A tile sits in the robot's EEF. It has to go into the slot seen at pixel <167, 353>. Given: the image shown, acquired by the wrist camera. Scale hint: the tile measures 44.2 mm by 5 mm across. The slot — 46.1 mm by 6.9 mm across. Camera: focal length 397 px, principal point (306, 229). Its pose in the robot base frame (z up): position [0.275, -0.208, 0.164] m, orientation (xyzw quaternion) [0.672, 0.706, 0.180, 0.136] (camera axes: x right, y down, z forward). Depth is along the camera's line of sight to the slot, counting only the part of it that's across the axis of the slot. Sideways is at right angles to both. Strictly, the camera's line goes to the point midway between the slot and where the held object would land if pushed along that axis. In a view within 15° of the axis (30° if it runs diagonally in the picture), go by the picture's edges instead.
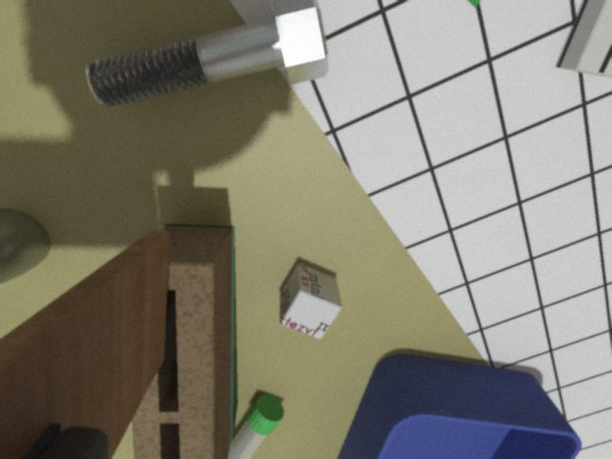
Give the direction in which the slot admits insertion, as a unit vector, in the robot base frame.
[0.22, 0.00, -0.97]

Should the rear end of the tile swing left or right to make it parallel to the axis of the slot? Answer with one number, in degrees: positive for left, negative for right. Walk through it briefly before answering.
Tip at (158, 296)
50 mm back along its center line: (84, 394)
If it were straight, that would be at (84, 394)
The difference has a component of 0.0 px right
At about 5.19 px/mm, that's 0.0 / 5.19 = 0.0 mm
Its rear end leans asin(0.0 / 50) = 0° that way
Answer: 0

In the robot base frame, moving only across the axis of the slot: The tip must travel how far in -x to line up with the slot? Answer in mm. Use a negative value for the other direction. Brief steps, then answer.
Move right ≈ 12.1 mm, along [0.49, 0.86, 0.11]
Move away from the camera ≈ 18.1 mm, along [0.84, -0.51, 0.19]
x: 12.1 × 0.49 + 18.1 × 0.84 = 21.1 mm
Answer: -21.1

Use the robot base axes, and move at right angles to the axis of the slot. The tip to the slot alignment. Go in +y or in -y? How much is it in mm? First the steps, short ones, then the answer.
Move right ≈ 12.1 mm, along [0.49, 0.86, 0.11]
Move away from the camera ≈ 18.1 mm, along [0.84, -0.51, 0.19]
y: 12.1 × 0.86 + 18.1 × -0.51 = 1.2 mm
Answer: +y, 1.2 mm

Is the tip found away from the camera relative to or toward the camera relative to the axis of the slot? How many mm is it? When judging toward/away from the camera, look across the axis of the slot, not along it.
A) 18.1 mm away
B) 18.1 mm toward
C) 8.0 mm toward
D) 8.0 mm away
B

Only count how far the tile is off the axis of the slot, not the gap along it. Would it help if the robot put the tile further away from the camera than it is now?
Yes

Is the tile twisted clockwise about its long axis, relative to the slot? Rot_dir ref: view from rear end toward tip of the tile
Yes

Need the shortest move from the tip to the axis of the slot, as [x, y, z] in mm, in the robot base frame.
[21.2, 1.2, 4.9]

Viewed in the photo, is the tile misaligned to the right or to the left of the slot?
Left

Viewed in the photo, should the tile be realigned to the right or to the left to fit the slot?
Right
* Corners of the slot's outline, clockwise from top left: (154, 289), (175, 289), (178, 411), (159, 411)
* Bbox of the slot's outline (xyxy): [154, 289, 178, 411]
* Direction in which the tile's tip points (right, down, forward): [-0.06, -0.23, 0.97]
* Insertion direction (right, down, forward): [-0.06, -0.23, 0.97]

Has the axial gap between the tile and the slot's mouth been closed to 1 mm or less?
No
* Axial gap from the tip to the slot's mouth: 2.9 mm
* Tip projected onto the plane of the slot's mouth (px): (161, 293)
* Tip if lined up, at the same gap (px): (164, 357)
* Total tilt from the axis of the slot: 0 degrees
